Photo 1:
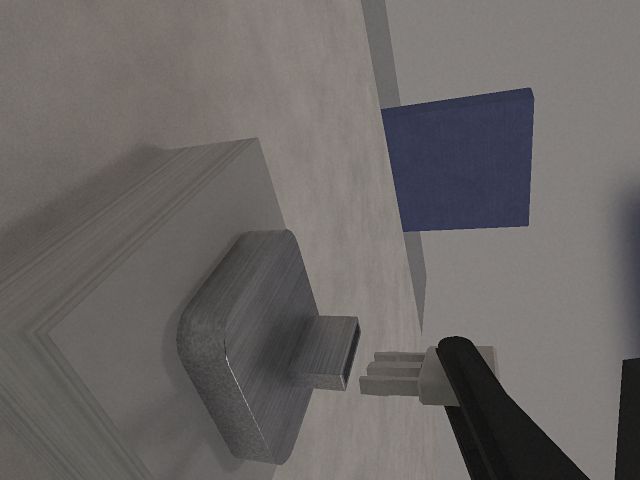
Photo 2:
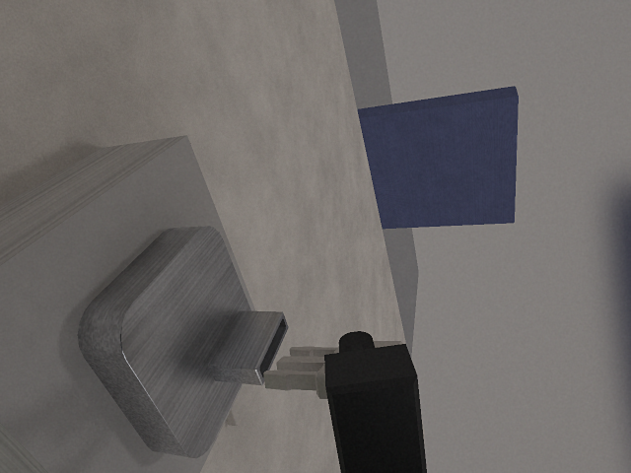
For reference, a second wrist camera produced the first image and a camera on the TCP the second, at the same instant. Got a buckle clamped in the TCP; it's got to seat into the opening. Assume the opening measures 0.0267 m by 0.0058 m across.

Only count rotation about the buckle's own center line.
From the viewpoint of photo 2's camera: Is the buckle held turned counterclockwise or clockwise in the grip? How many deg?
clockwise, 14°
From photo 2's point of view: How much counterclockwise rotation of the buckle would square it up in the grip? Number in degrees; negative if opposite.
14
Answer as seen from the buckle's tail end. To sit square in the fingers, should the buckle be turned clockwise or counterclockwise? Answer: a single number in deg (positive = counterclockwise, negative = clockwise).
14
